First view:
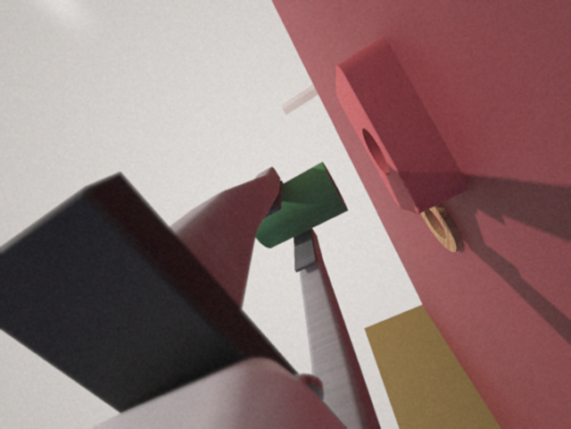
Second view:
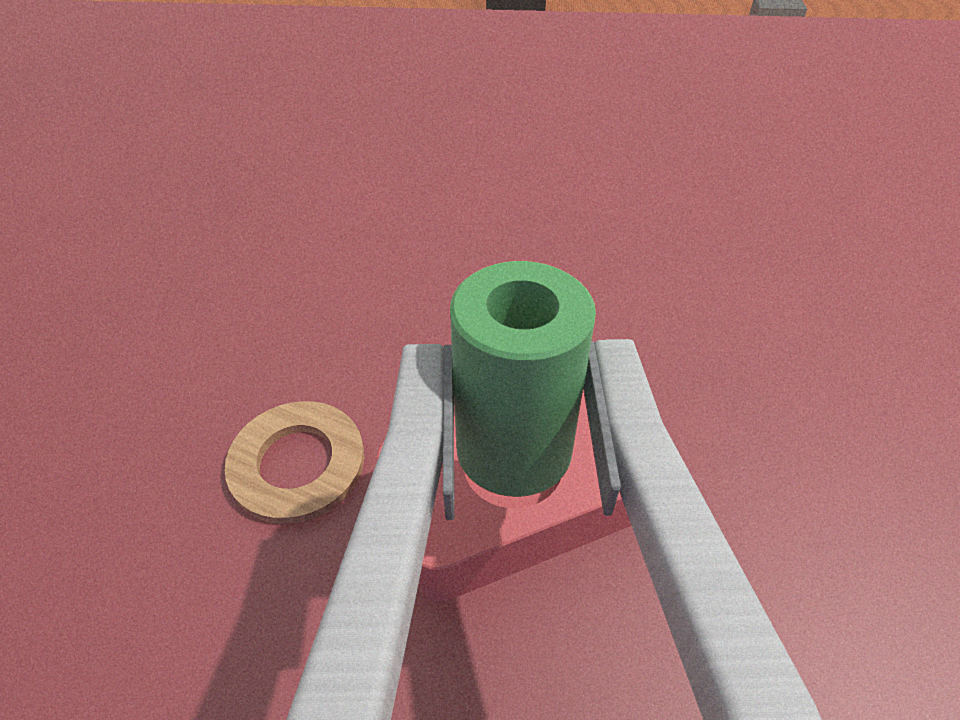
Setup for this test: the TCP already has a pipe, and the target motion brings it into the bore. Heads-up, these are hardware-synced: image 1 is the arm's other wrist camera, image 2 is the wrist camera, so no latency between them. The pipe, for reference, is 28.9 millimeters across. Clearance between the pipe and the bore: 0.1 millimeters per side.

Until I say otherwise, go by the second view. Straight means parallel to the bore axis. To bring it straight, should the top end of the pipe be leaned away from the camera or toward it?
Lean it 3 degrees toward the camera.
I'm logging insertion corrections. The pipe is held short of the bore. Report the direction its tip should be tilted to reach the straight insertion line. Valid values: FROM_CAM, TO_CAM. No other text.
FROM_CAM
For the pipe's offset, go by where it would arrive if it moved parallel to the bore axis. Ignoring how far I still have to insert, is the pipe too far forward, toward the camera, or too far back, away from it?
It's too far forward.
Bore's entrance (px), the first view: (375, 152)
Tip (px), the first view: (335, 186)
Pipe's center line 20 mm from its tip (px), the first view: (302, 203)
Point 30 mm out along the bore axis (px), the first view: (326, 179)
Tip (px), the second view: (514, 446)
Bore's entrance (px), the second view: (513, 463)
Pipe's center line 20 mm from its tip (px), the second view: (517, 394)
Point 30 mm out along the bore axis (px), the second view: (517, 401)
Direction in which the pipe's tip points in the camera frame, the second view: [0.00, 0.69, 0.73]
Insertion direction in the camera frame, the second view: [0.00, 0.65, 0.76]
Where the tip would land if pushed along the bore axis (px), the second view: (510, 499)
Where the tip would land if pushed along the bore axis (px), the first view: (384, 159)
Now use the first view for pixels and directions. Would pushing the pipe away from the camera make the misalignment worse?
No
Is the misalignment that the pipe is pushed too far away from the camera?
No
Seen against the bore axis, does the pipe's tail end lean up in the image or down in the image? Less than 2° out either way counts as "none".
none
